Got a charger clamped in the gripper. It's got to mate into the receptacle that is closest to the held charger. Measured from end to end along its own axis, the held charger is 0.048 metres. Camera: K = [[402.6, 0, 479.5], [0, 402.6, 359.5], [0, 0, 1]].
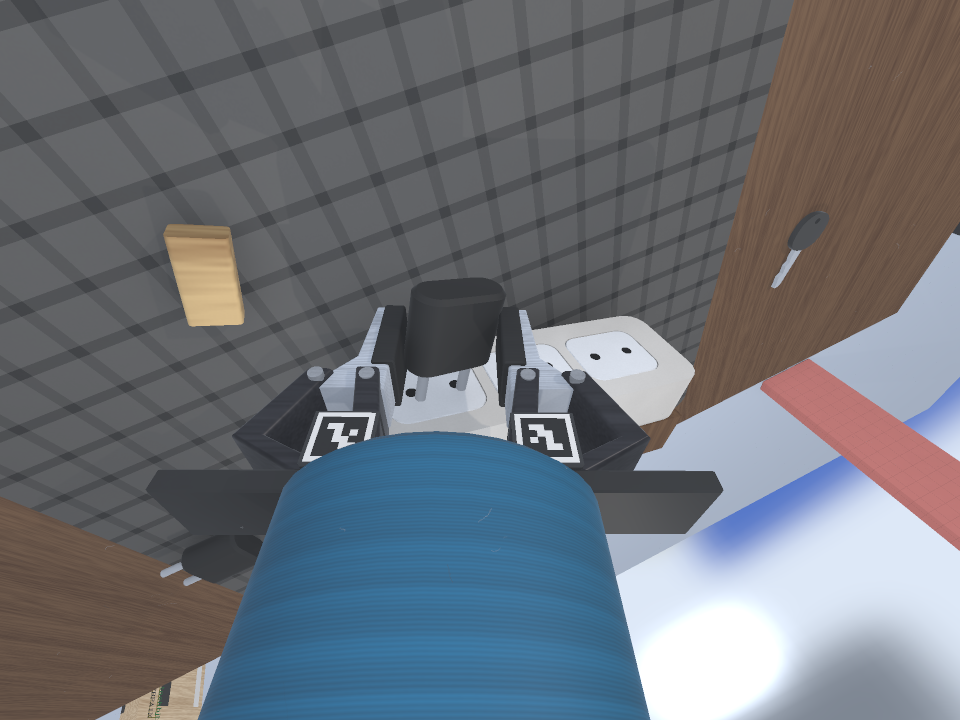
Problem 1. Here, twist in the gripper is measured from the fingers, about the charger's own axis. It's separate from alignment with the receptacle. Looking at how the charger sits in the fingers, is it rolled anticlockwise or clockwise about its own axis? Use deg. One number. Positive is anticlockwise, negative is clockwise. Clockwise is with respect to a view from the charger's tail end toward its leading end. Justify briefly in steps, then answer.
Across its leading end, its midline runs from (415, 400) to (464, 387)
Square in the fingers, that would run from (412, 389) to (468, 397)
So it's rolled about 32° anticlockwise
Answer: 32
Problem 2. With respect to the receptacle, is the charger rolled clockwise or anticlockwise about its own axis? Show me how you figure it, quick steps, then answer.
Across its leading end, its midline runs from (415, 400) to (464, 387)
Matched to the receptacle, that would run from (413, 396) to (467, 390)
So it's rolled about 11° anticlockwise
Answer: Anticlockwise
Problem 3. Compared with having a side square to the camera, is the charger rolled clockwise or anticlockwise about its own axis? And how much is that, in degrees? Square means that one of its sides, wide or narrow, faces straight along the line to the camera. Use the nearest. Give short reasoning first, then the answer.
Across its leading end, its midline runs from (415, 400) to (464, 387)
Square to the camera, that would run from (413, 388) to (468, 398)
So it's rolled about 36° anticlockwise
Answer: 36° anticlockwise
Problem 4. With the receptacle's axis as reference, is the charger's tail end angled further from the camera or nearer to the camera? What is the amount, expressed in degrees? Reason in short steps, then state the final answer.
If it were straight, the charger would be seen about 45° from end-on
It's seen about 50° from end-on
Its tail end leans 50 - 45 = 5° further from the camera, so its leading end points nearer to the camera
Answer: 5° further
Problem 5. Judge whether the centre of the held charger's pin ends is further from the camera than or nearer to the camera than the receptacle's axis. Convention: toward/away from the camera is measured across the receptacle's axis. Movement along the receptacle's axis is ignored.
Nearer
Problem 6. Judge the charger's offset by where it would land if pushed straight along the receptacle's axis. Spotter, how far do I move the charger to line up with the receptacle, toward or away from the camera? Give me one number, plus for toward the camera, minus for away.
-4.8 mm
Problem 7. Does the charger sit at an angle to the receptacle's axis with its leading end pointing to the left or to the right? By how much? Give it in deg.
6° left
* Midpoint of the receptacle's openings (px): (433, 388)
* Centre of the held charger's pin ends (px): (441, 393)
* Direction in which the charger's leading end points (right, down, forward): [-0.20, 0.80, 0.57]
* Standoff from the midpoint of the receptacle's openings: 1.9 mm
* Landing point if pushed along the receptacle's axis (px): (440, 396)
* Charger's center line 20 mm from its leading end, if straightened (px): (442, 356)
